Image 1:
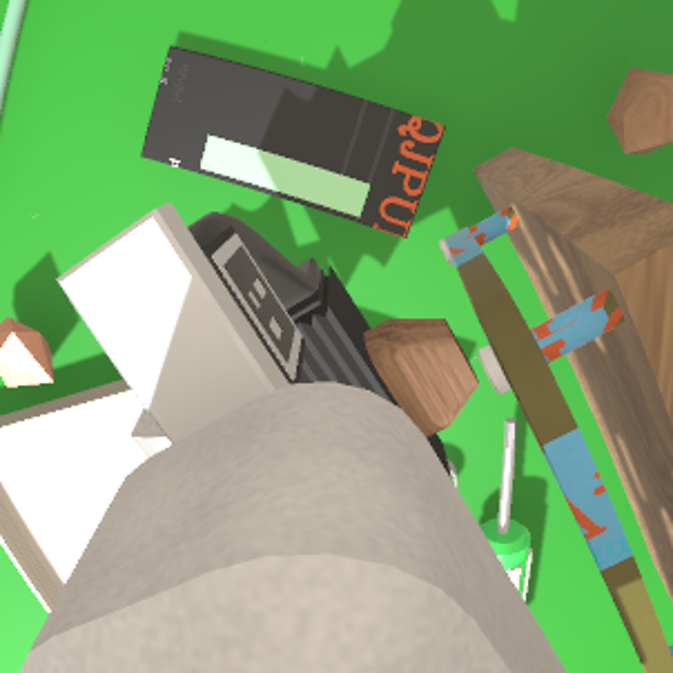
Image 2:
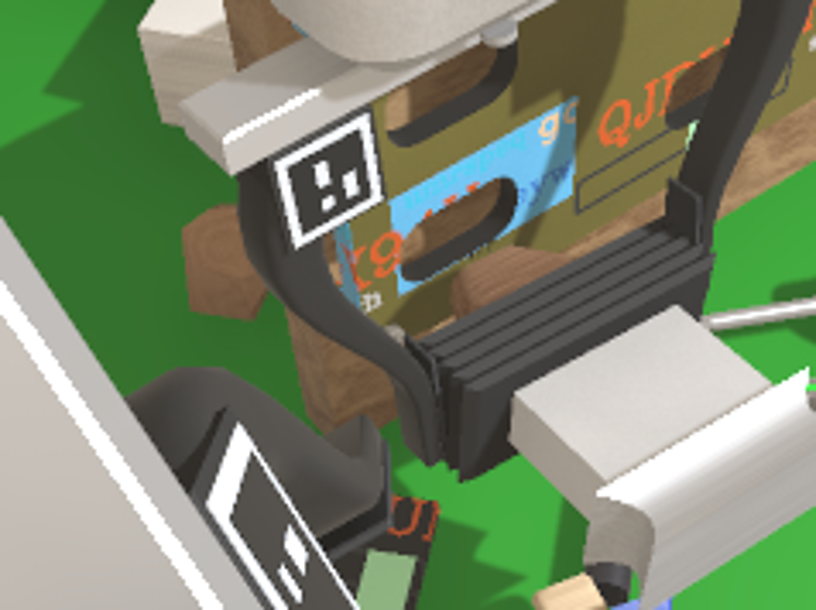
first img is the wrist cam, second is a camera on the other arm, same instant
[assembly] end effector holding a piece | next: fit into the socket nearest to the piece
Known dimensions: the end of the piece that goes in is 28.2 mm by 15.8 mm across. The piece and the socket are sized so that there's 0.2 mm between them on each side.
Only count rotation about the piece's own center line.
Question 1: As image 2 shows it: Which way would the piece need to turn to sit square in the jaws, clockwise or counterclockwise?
Counterclockwise

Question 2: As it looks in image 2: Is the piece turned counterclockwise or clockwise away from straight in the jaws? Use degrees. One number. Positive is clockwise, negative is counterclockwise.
6
